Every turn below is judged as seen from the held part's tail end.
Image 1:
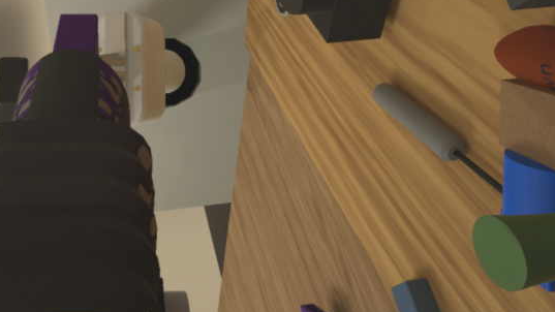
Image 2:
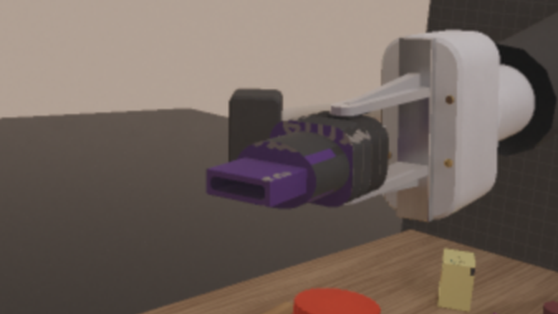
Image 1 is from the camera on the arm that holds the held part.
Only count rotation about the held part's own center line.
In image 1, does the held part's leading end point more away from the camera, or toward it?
away

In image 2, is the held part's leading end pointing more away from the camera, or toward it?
toward

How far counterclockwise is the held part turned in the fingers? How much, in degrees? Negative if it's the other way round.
+1.5
